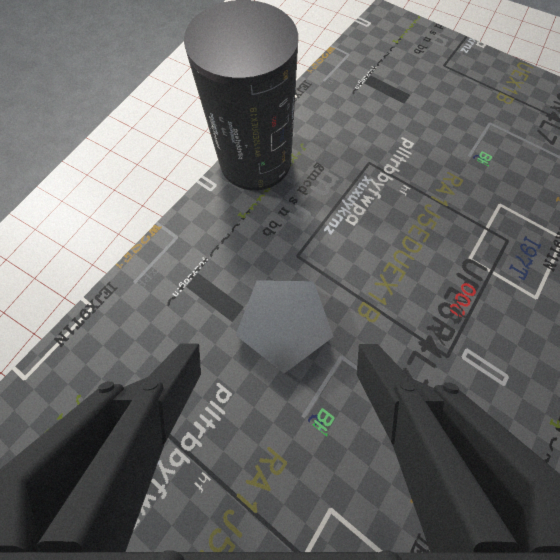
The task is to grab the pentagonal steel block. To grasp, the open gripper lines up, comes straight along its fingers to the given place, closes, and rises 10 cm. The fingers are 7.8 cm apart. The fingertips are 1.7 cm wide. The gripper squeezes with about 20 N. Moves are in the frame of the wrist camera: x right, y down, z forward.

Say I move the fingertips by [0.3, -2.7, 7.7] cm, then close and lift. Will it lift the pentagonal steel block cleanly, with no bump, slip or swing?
No.

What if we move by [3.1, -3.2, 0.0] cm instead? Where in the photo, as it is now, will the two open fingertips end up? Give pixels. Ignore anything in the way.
[262, 295] and [420, 296]

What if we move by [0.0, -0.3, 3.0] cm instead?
[214, 339] and [343, 340]

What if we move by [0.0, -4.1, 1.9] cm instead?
[210, 276] and [347, 277]

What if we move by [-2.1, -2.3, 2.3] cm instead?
[176, 308] and [310, 309]

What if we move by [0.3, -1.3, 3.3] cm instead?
[220, 323] and [347, 323]

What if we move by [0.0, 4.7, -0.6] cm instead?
[196, 463] and [361, 463]

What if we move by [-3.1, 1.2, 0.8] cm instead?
[145, 378] and [293, 378]
